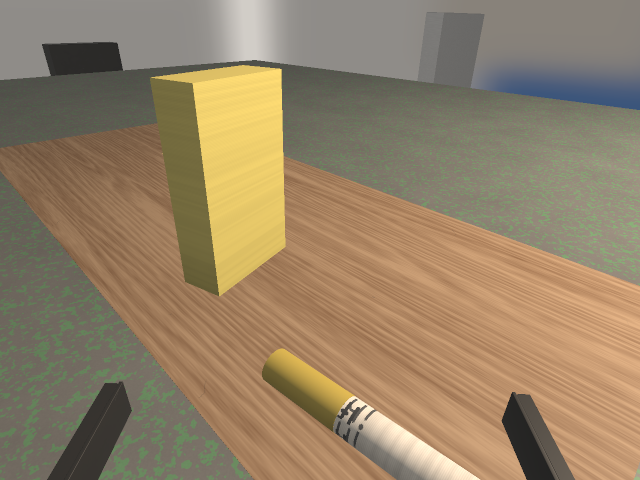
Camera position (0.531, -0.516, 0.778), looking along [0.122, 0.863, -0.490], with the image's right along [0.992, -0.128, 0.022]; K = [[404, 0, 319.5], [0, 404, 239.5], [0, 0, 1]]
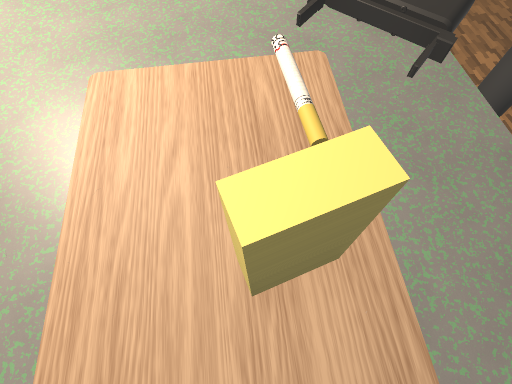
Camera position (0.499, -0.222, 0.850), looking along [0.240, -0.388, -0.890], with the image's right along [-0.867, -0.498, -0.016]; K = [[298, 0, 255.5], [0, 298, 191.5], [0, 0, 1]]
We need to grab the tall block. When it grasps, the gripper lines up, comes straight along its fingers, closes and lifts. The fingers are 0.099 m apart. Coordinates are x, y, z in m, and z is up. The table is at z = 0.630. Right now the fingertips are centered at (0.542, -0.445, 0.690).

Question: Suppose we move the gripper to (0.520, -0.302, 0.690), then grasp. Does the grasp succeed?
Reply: Yes

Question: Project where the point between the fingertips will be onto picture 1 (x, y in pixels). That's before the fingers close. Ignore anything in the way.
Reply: (247, 192)

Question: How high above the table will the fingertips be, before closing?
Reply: 0.060 m

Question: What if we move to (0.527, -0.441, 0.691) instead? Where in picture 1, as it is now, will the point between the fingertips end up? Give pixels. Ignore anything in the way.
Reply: (259, 389)

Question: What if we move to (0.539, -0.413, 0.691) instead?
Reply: (296, 316)
